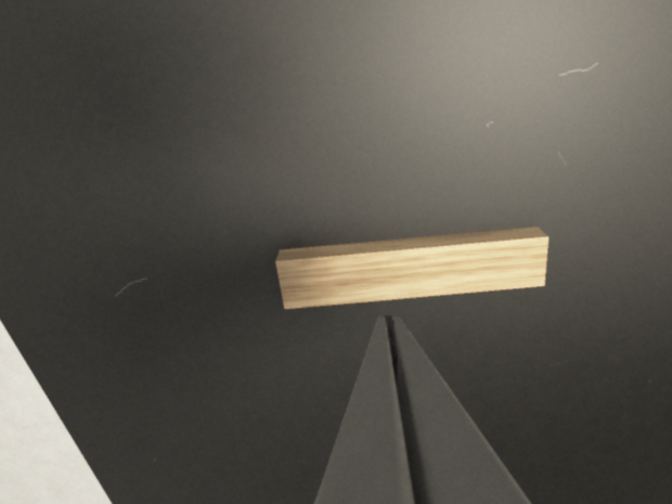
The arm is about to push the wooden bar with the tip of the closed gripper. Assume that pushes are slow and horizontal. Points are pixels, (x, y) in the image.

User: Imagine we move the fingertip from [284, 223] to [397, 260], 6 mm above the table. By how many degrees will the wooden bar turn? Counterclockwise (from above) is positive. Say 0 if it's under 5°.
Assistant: 15
